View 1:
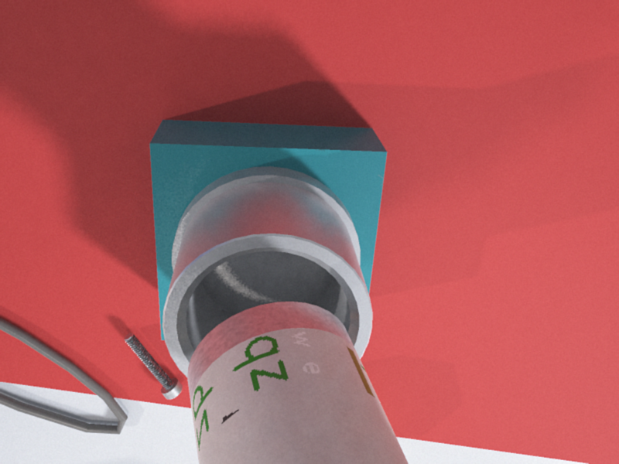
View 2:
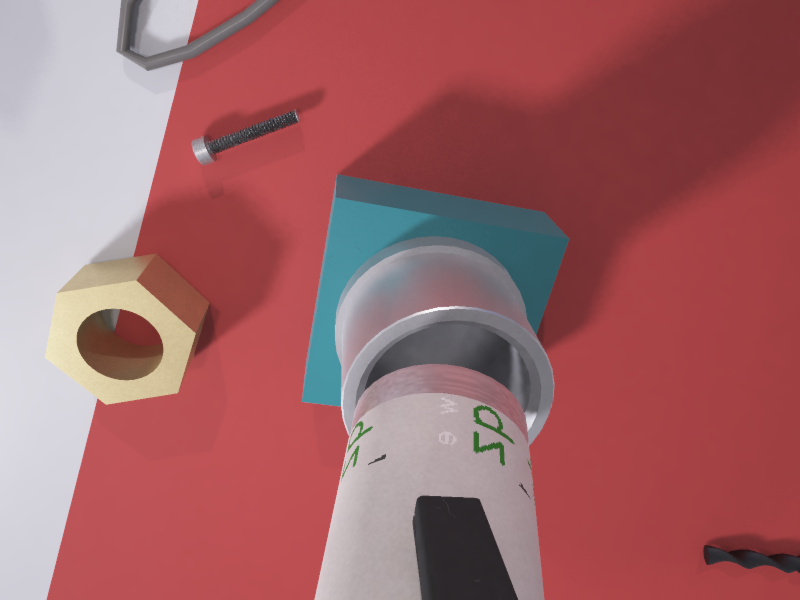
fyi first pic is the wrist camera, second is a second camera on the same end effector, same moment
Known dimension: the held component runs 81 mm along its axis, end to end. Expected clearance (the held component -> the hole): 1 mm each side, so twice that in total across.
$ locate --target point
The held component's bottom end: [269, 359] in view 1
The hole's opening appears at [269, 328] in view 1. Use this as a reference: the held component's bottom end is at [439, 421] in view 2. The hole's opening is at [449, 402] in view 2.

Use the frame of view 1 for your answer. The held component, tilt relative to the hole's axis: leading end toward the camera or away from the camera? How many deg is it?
toward, 8 degrees
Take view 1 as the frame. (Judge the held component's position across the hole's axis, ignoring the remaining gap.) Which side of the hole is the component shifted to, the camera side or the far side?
The far side, 3.4 mm.
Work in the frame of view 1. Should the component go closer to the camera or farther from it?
Closer
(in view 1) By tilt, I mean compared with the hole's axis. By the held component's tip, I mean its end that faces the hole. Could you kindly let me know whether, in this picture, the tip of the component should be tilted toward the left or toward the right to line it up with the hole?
The tip should be tilted toward the right.
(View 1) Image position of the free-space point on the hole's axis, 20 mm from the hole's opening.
[270, 383]
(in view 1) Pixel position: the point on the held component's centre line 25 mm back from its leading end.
[296, 450]
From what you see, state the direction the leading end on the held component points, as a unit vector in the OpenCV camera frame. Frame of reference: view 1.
[-0.27, -0.55, 0.79]
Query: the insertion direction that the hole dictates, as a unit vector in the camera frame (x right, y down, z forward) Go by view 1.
[-0.08, -0.44, 0.89]
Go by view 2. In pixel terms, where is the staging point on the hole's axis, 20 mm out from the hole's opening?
[463, 460]
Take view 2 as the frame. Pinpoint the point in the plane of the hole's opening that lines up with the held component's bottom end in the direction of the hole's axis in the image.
[435, 401]
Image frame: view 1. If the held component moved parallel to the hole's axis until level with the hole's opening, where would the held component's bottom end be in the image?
[269, 339]
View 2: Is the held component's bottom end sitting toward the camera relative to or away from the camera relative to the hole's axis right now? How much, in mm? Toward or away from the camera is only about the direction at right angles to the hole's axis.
toward, 1.3 mm
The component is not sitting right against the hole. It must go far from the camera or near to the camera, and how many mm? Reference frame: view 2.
Far from the camera, by 1.3 mm.
